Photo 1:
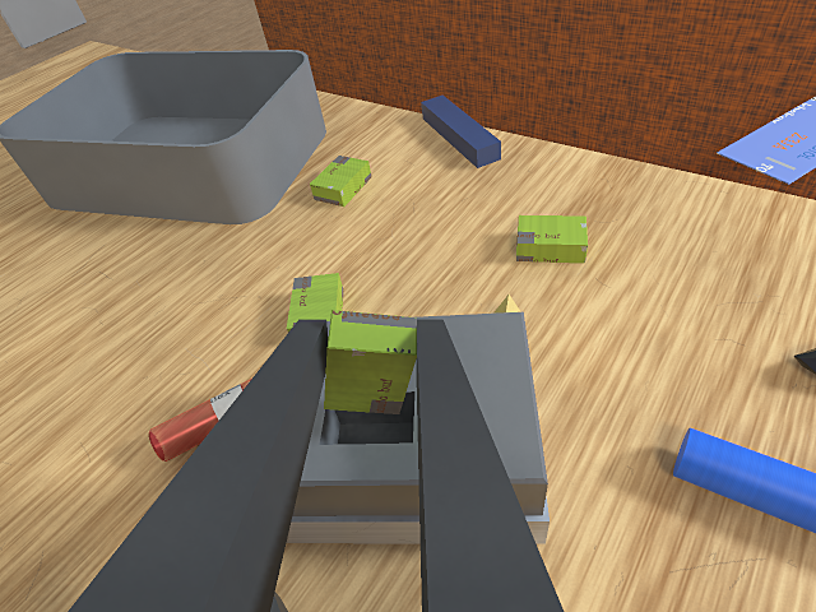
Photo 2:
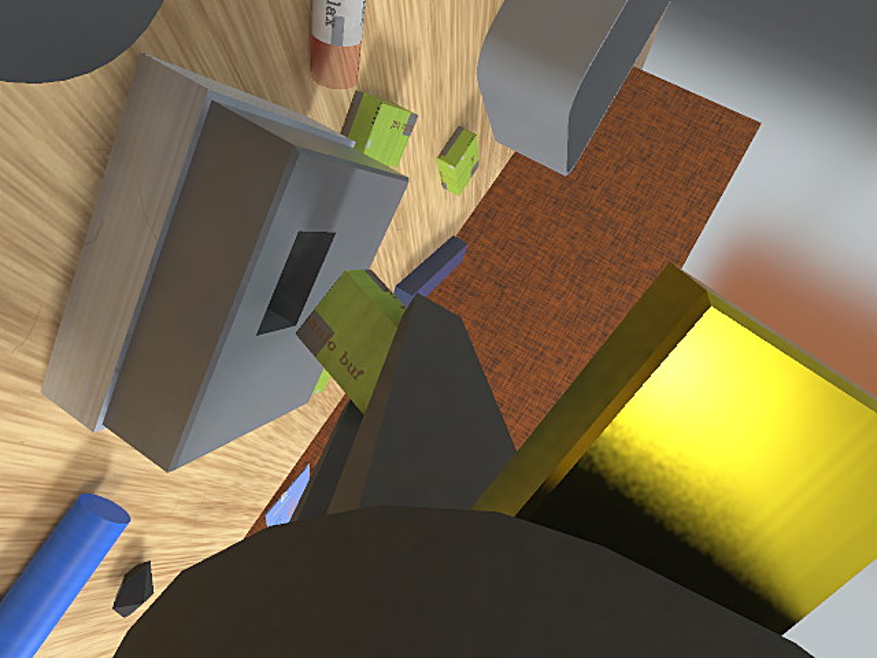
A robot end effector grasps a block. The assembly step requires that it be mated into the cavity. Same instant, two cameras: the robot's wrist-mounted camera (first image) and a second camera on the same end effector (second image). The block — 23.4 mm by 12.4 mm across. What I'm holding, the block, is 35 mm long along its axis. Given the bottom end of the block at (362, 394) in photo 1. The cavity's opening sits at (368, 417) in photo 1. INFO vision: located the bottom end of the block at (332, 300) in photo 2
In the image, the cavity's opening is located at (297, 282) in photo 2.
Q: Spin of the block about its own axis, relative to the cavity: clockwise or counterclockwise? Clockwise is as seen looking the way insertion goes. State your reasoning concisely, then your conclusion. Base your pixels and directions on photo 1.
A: Across its leading end, its midline runs from (325, 391) to (399, 397)
Matched to the cavity, that would run from (325, 390) to (399, 398)
So it's rolled about 2° counterclockwise
Final answer: counterclockwise
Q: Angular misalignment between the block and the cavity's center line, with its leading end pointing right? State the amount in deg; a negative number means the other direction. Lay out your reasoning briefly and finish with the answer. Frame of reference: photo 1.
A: Leading end at (362, 394)
30 mm back along its center line: (372, 342)
If it were straight, that would be at (343, 333)
The difference has a component of 24.7 px right
At about 3.67 px/mm, that's 24.7 / 3.67 = 6.7 mm
Its rear end leans asin(6.7 / 30) = 13° that way, so its leading end points left
Final answer: -13
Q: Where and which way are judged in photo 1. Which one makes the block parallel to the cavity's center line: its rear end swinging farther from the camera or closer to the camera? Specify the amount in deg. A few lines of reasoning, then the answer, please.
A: Leading end at (362, 394)
30 mm back along its center line: (372, 342)
If it were straight, that would be at (343, 333)
The difference has a component of 14.1 px closer to the camera
At about 2.74 px/mm, that's 14.1 / 2.74 = 5.1 mm
Its rear end leans asin(5.1 / 30) = 10° that way, so its leading end points farther from the camera
Final answer: farther, 10 deg
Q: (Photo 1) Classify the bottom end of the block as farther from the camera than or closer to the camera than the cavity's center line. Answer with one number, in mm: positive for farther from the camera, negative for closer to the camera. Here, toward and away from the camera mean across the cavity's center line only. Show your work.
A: Photo 1: leading end at (362, 394), cavity at (368, 417)
Photo 2: leading end at (332, 300), cavity at (297, 282)
Let g be the gap along the axis, d the offset away from photo 1's camera, and s the offset to the right in photo 1
s ≈ 0.6 mm
In photo 1 it looks 7.4 mm out along the axis: 0.55 g + 0.84 d = 7.4
In photo 2 it looks 10.2 mm out along the axis: 0.9 g + 0.33 d + 0.29 s = 10.2
Solving: g = 10.4 mm, d = 2.0 mm
Final answer: +2.0
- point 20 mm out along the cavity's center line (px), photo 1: (356, 382)
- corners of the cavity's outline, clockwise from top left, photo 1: (328, 394), (415, 391), (412, 443), (319, 444)
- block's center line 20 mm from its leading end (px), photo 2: (380, 355)
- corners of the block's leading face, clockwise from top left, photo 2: (344, 269), (370, 268), (322, 327), (294, 333)
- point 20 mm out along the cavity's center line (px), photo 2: (358, 319)
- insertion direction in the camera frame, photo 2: [-0.84, -0.50, 0.20]
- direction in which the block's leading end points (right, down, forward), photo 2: [-0.66, -0.72, 0.20]
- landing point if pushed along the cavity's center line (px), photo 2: (301, 281)
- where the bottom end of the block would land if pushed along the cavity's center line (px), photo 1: (368, 412)
